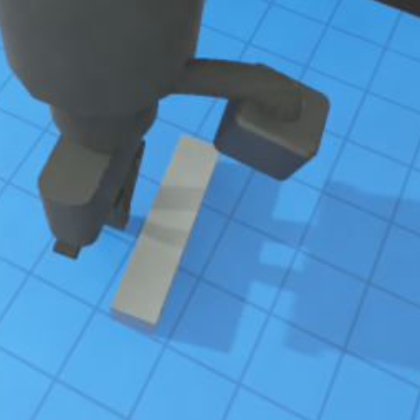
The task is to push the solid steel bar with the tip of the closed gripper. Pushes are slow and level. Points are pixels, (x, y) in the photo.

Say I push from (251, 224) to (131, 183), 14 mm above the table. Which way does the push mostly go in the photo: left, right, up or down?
left

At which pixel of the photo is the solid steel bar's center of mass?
(167, 230)

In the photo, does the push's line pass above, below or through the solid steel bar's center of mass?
Above it

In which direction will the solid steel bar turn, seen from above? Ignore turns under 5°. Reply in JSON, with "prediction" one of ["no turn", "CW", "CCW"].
{"prediction": "CCW"}
